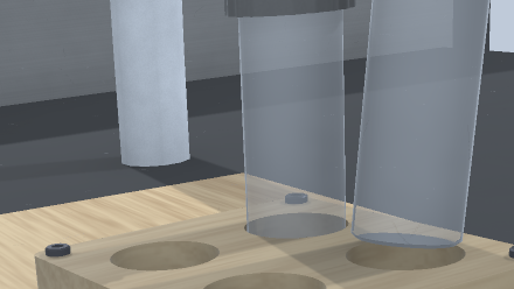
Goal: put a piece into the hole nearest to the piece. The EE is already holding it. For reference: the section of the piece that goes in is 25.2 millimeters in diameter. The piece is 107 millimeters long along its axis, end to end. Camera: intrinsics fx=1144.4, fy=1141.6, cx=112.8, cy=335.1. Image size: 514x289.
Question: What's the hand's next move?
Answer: Swing the piece's top 5.5 deg to the left and 6.7 deg nearer to the camera, pivoting on its lower end. Move the piece 5.1 mm nearer to the camera. Then push it straight in.
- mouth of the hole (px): [404, 253]
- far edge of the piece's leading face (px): [405, 233]
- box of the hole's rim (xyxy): [345, 239, 465, 270]
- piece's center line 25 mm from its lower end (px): [416, 131]
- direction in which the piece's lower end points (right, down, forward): [-0.04, 0.97, 0.24]
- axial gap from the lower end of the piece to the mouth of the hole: 1.9 mm
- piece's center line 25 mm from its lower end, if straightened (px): [406, 132]
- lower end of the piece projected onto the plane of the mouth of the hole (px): [405, 248]
